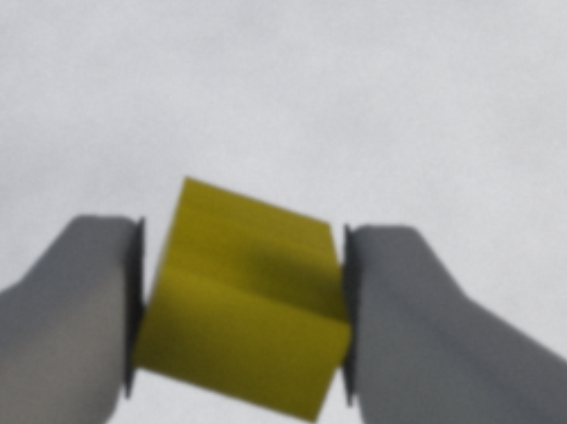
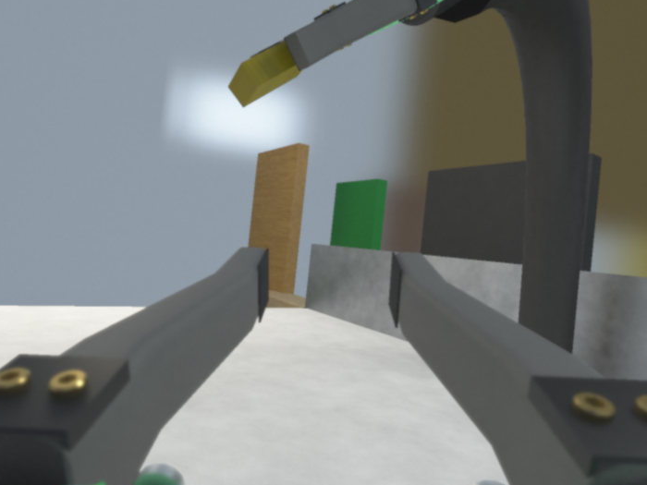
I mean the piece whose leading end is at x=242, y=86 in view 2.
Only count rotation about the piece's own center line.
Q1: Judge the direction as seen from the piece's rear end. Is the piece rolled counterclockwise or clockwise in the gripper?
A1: clockwise
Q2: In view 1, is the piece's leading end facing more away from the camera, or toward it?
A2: away
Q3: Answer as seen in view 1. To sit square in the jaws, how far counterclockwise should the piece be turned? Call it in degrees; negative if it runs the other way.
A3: 17
